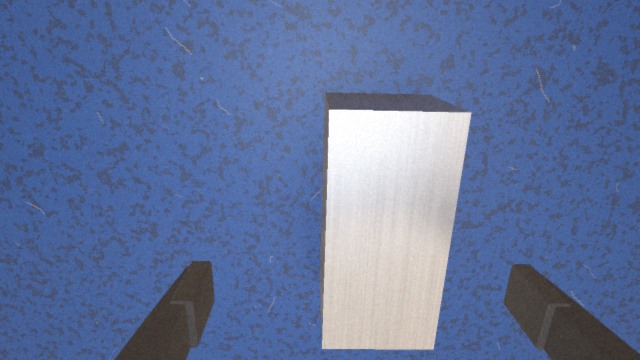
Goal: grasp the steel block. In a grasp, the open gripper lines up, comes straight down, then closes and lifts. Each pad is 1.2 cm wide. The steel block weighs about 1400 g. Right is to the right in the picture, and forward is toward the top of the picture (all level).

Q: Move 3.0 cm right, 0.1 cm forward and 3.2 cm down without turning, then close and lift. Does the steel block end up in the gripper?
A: Yes.

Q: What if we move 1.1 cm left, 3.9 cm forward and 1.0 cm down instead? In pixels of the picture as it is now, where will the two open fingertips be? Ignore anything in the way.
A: (172, 153) and (477, 159)

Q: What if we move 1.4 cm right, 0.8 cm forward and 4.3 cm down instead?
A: (272, 202) and (494, 205)

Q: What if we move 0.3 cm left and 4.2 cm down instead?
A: (230, 222) and (451, 224)
